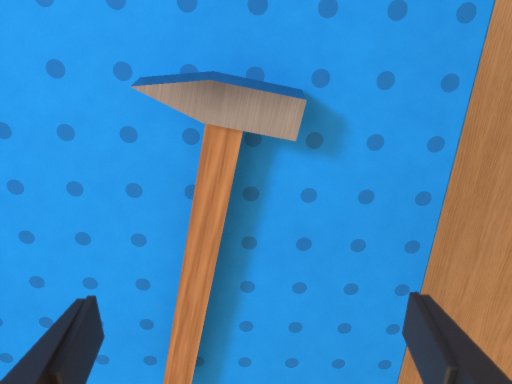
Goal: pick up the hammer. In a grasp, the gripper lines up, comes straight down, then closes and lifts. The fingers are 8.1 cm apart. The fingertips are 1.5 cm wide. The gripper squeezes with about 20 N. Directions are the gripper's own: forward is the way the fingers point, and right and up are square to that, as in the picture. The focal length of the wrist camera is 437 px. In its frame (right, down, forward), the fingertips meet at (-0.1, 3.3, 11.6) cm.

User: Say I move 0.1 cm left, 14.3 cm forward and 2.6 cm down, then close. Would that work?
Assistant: Yes.

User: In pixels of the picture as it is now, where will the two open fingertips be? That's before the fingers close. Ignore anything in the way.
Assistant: (181, 179) and (319, 178)

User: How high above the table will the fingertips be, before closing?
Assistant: 0.9 cm
